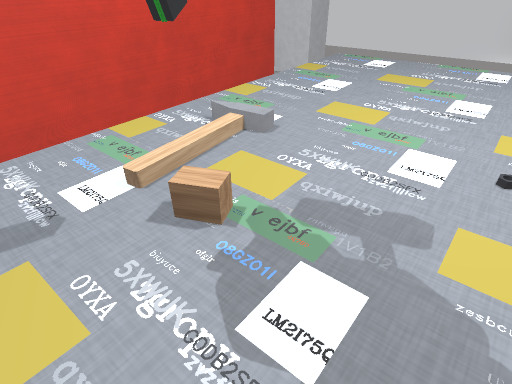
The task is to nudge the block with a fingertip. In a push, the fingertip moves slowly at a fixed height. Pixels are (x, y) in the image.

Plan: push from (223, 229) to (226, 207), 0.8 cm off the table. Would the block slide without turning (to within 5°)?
No.
